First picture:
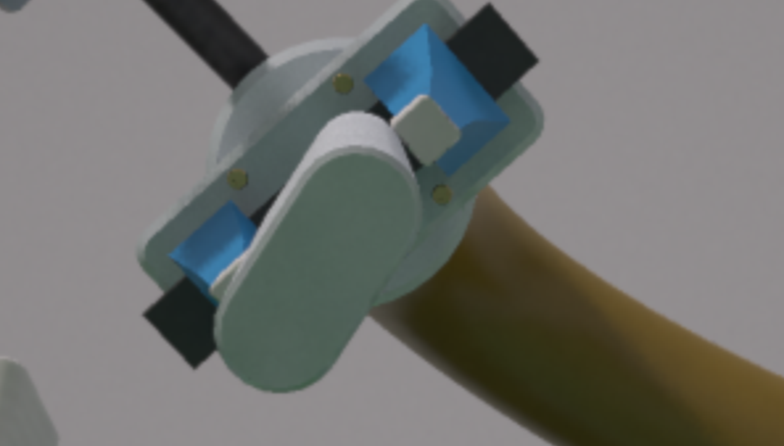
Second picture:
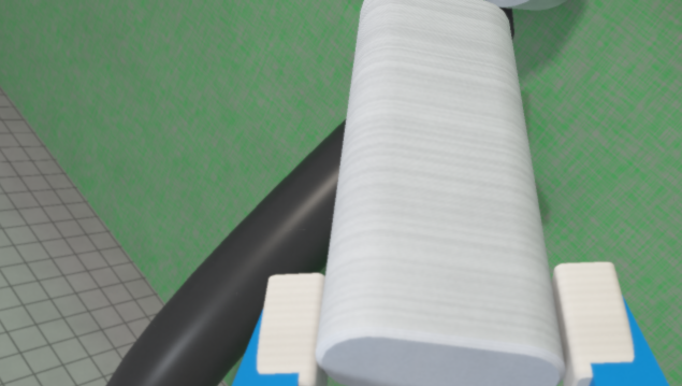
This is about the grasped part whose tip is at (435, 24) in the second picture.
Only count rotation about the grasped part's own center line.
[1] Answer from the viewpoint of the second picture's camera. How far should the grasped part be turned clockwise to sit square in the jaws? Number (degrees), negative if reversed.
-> -15

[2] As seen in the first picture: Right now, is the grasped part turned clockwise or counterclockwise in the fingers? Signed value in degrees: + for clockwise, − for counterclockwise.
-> -15

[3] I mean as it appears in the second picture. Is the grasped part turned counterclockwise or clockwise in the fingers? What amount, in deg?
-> Clockwise, 15°

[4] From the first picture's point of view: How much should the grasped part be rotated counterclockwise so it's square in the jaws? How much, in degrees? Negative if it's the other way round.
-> -15
